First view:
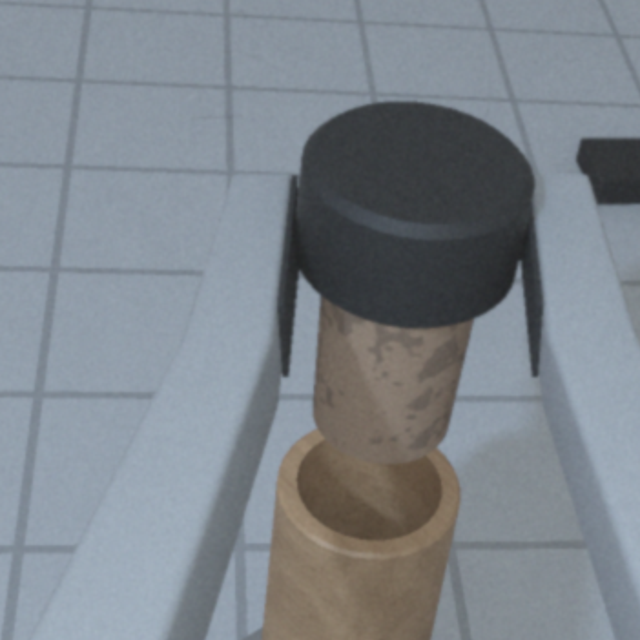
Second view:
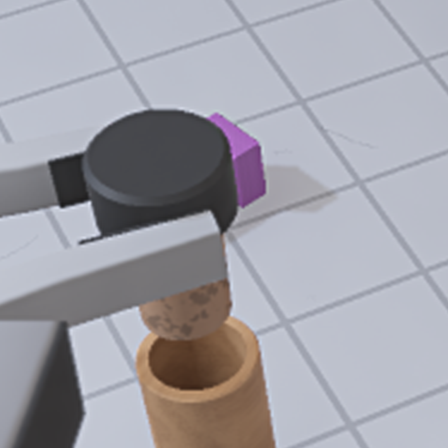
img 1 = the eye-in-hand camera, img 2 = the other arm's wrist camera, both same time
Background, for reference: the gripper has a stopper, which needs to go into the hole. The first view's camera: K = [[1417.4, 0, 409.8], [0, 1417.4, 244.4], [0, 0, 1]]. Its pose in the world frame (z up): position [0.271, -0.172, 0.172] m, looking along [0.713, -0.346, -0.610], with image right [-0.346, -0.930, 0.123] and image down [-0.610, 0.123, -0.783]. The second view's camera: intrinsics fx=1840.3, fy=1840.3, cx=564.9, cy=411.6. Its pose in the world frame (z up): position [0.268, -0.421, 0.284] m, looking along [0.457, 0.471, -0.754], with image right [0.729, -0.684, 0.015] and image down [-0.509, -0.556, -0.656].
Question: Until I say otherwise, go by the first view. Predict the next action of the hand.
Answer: It's lined up and straight, so guide it straight in.
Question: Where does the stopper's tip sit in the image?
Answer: (381, 413)
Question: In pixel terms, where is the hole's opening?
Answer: (369, 483)
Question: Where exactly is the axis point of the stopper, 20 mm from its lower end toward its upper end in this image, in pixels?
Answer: (402, 274)
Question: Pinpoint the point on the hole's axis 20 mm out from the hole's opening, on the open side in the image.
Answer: (389, 357)
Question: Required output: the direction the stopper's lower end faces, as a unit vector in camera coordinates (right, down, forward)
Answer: [-0.12, 0.79, 0.61]
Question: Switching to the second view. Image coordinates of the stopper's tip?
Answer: (186, 307)
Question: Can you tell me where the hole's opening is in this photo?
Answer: (197, 354)
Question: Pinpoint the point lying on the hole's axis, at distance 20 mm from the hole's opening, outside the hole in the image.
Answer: (181, 272)
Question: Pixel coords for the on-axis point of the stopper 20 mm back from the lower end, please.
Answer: (169, 220)
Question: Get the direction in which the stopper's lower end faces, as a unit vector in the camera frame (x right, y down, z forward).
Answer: [-0.02, 0.66, 0.75]
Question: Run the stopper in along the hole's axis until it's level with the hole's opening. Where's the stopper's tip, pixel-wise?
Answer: (195, 354)
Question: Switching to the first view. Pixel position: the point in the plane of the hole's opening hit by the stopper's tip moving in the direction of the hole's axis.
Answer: (369, 485)
